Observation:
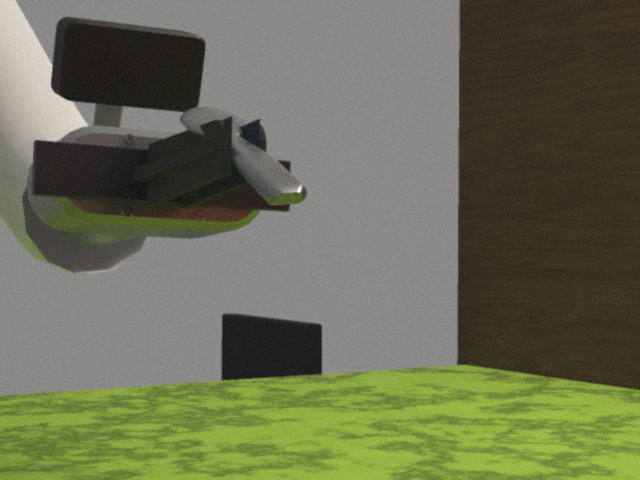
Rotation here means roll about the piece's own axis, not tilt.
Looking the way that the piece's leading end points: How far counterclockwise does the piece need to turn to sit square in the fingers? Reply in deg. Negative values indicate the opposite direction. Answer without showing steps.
8.0

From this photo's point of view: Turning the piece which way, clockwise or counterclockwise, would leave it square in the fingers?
clockwise
